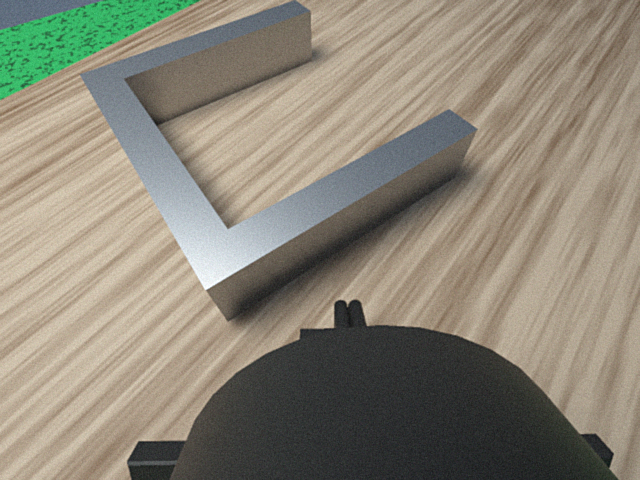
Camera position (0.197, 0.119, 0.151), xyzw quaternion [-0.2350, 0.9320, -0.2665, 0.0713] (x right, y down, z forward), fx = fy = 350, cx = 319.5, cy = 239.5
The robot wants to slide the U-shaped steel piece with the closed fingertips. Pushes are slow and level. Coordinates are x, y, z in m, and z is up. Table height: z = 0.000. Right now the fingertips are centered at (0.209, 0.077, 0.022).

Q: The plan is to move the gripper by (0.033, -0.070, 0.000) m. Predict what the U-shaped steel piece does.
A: It slides, and turns counterclockwise by about 15° (seen from above).

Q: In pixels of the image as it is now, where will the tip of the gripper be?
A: (350, 171)

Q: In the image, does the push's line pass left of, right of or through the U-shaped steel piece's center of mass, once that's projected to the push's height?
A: Right of it

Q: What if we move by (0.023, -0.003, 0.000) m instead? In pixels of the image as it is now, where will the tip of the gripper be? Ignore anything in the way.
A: (299, 290)

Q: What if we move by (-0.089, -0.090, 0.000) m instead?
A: (625, 240)
